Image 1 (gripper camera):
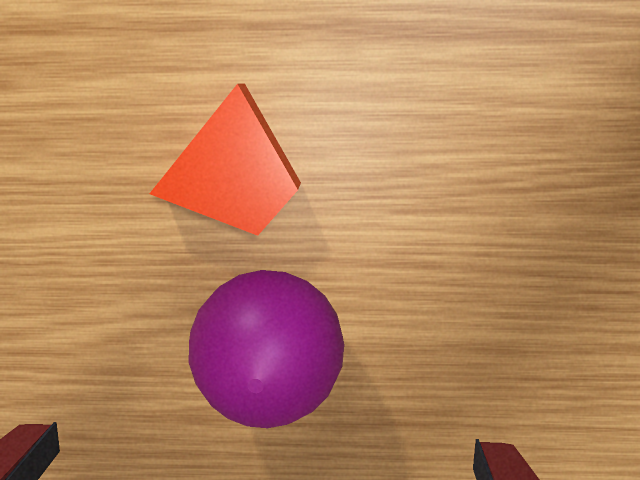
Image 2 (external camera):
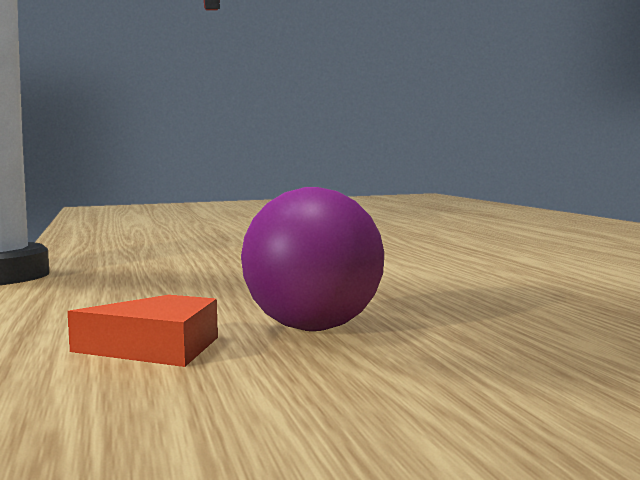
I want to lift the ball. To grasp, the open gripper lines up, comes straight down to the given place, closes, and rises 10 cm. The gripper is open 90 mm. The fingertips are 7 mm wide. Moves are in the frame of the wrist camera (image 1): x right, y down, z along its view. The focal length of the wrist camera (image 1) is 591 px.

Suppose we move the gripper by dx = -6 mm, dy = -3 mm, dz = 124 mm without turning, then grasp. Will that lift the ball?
Yes.
